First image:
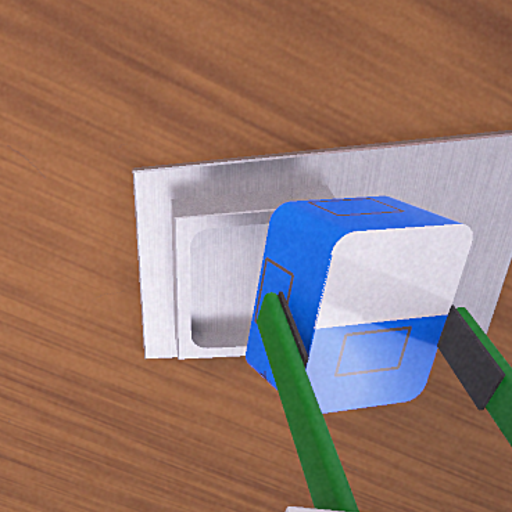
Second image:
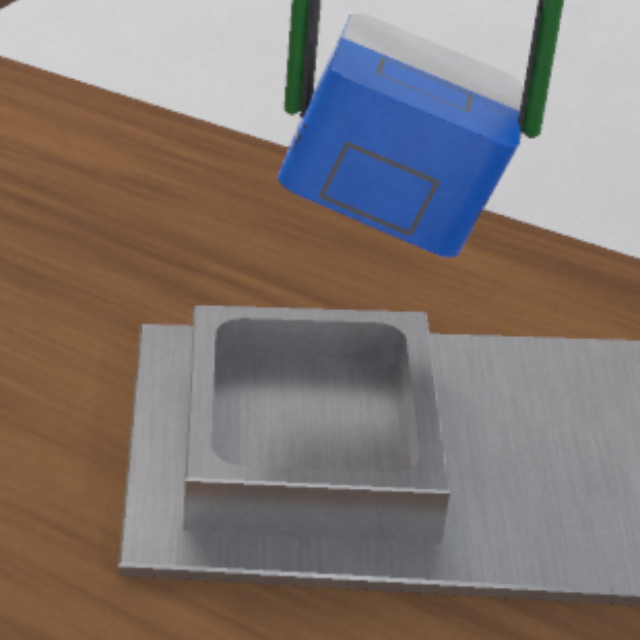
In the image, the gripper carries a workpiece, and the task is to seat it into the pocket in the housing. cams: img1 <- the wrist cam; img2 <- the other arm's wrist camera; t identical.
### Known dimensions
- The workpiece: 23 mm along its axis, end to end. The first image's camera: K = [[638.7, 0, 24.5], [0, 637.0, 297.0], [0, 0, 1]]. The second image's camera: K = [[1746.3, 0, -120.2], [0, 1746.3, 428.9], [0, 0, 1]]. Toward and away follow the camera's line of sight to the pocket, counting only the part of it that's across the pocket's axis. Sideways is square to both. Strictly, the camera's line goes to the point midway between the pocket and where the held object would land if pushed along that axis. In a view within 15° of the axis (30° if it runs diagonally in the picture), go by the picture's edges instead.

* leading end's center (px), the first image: (318, 284)
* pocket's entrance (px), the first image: (250, 289)
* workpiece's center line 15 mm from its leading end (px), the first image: (358, 309)
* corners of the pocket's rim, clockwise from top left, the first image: (190, 230), (320, 219), (305, 343), (191, 349)
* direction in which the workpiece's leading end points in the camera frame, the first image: [-0.23, -0.41, 0.88]
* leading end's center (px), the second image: (375, 183)
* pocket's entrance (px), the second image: (312, 390)
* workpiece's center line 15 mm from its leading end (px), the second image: (411, 113)
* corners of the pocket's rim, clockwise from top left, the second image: (215, 317), (404, 323), (421, 474), (211, 464)
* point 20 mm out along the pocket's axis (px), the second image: (320, 304)
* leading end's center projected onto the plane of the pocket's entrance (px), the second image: (359, 323)
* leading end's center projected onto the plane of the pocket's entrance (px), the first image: (288, 223)

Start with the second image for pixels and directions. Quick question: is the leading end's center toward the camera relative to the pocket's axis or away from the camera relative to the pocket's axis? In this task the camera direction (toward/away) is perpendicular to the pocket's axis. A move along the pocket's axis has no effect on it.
away

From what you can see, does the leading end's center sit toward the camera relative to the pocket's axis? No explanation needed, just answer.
no

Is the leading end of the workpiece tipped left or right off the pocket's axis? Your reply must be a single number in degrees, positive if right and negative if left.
-20

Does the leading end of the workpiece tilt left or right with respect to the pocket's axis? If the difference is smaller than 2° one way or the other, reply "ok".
left

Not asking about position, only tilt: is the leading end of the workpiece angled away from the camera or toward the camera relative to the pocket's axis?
toward

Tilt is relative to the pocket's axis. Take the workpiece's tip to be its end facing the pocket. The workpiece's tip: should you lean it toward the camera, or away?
away

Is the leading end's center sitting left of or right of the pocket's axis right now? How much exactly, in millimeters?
7.7 mm right

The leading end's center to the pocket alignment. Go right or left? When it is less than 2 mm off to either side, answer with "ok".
left

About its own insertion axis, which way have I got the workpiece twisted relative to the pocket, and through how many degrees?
Clockwise, through 10 degrees.

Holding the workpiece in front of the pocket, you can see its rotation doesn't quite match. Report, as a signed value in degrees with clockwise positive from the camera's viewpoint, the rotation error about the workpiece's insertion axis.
+10 degrees
